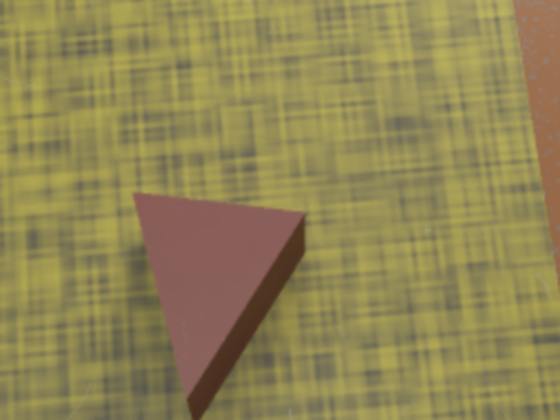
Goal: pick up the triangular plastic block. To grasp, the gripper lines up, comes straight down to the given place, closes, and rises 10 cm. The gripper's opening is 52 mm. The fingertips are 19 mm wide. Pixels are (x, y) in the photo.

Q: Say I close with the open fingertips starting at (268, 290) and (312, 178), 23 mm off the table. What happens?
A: A finger hits the triangular plastic block on the way in.
